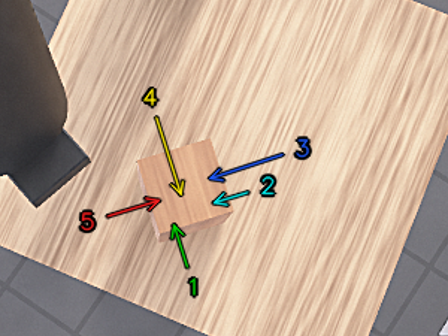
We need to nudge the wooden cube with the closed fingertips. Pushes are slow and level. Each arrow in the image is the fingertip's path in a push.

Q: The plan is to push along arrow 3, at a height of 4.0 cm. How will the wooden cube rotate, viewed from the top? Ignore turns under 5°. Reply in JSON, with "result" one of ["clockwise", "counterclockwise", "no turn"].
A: {"result": "no turn"}
